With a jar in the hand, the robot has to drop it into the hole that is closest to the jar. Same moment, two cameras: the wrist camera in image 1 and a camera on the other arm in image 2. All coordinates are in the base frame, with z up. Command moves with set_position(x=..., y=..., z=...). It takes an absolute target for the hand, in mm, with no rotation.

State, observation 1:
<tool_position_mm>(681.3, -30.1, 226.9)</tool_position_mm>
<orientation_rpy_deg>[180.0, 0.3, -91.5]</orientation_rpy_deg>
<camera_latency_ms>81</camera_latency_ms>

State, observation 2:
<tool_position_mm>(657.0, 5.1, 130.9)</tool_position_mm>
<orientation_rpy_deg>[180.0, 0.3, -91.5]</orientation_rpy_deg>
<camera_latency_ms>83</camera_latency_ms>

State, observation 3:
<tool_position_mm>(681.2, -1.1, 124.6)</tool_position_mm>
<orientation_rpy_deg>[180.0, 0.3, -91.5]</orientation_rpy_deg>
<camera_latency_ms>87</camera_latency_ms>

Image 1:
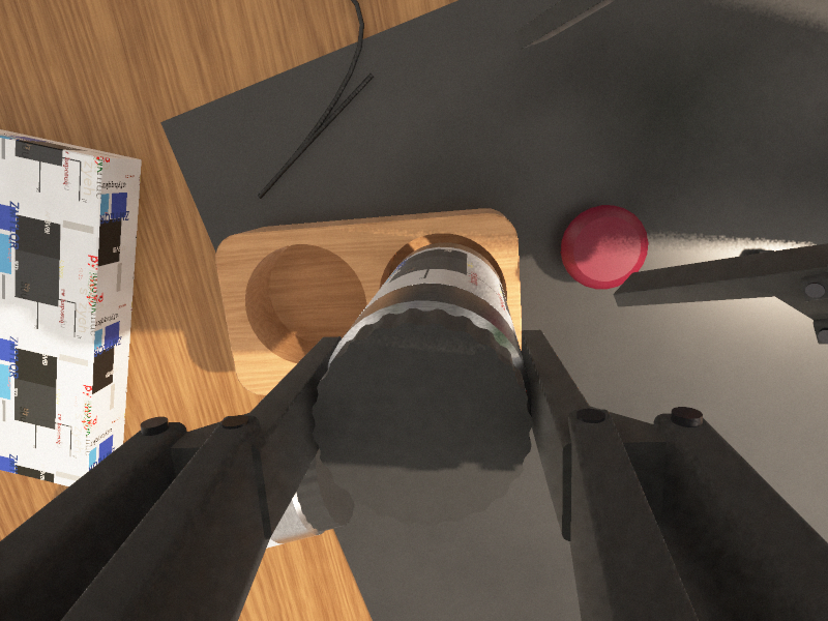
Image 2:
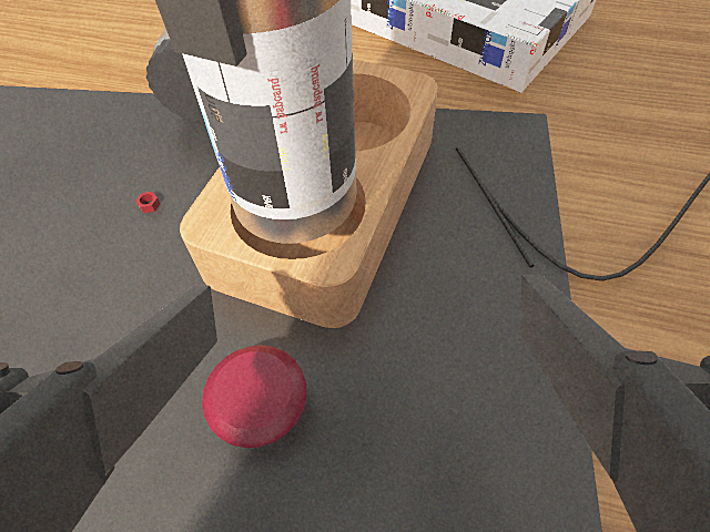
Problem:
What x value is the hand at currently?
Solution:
681.2 mm
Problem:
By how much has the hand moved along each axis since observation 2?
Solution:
(24.2, -6.2, -6.3)
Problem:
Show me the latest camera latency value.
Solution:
87 ms
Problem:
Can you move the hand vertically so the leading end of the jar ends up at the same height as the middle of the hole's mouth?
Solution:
set_position(x=681.2, y=-1.1, z=119.2)
